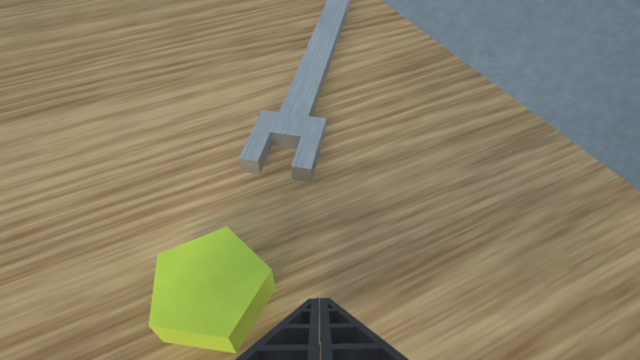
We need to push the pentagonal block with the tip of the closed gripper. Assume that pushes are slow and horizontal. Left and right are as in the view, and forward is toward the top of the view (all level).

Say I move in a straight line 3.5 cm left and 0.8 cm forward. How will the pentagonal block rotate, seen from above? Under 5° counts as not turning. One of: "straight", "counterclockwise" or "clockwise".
straight

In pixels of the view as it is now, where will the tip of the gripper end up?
(234, 293)

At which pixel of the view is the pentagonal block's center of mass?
(212, 289)

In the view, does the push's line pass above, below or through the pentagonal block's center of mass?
Through it

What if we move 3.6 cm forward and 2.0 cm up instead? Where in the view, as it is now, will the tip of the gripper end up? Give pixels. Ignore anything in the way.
(319, 211)
